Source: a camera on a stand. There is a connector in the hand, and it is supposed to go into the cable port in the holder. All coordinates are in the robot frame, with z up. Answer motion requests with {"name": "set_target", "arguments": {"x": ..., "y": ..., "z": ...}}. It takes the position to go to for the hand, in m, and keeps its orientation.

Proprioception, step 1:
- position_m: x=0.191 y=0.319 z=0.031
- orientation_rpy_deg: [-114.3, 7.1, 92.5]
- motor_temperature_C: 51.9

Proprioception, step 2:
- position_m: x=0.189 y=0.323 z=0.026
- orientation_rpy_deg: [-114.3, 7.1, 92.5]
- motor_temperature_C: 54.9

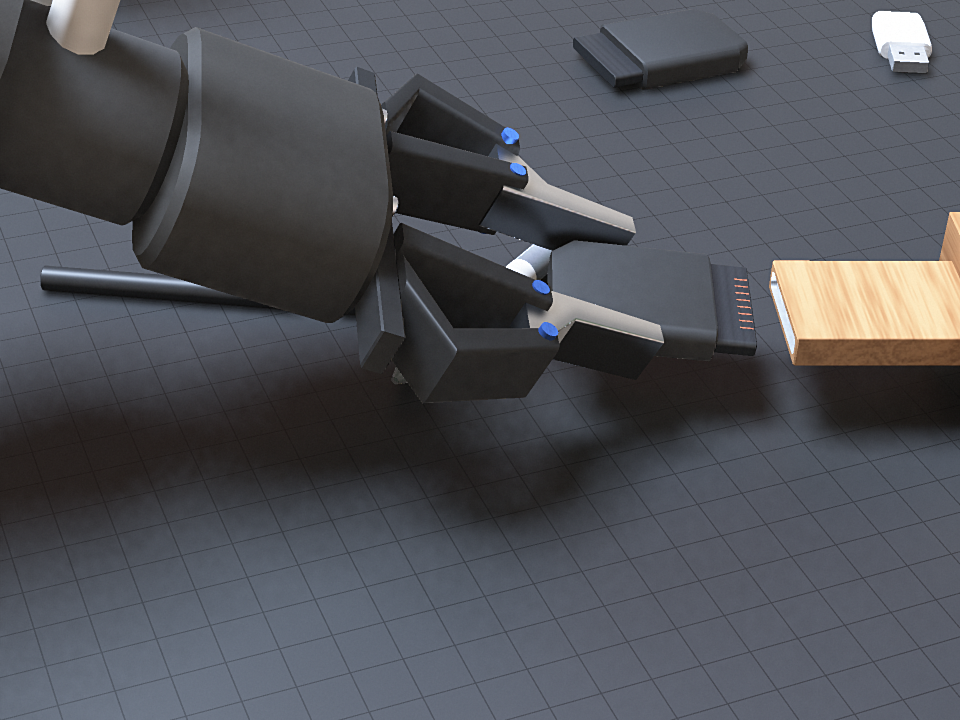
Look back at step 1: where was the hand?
x=0.191 y=0.319 z=0.031
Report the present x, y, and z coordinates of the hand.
x=0.189 y=0.323 z=0.026
